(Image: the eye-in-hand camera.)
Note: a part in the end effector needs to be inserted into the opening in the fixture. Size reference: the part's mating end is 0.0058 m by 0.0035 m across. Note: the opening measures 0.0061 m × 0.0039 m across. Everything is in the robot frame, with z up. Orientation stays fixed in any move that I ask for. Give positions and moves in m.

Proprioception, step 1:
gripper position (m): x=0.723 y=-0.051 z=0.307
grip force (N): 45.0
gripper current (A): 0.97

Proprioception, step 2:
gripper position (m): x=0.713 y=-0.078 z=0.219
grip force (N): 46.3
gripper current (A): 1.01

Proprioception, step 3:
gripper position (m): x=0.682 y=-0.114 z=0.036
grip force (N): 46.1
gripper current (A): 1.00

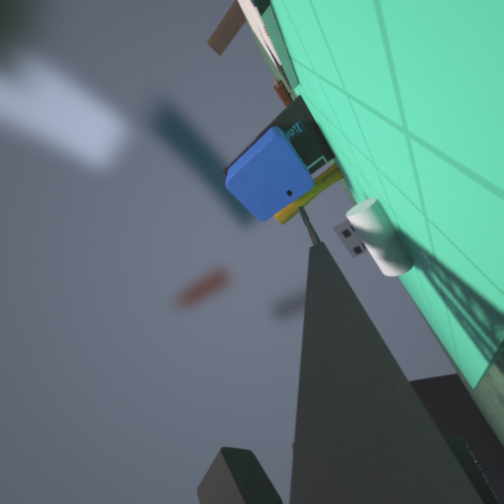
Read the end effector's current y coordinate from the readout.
-0.114
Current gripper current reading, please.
1.00 A
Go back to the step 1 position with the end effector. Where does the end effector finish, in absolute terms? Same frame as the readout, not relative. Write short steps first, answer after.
Now at x=0.682 y=-0.114 z=0.036
Move by x=0.041 y=0.063 z=0.271
x: 0.682 + 0.041 = 0.723
y: -0.114 + 0.063 = -0.051
z: 0.036 + 0.271 = 0.307
Final answer: x=0.723 y=-0.051 z=0.307
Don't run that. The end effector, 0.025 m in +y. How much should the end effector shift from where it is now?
x=0.000 y=0.025 z=0.000
